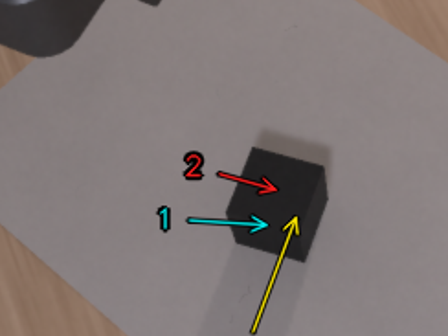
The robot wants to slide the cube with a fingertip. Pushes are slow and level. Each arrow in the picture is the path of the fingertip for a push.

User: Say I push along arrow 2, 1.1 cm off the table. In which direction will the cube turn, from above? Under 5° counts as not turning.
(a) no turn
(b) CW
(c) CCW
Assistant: b

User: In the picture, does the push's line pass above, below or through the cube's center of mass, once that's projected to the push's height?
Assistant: Above it

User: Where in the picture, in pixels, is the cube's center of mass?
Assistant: [278, 205]

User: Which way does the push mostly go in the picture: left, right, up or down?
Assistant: right

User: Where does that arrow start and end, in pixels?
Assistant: From [219, 173] to [275, 189]
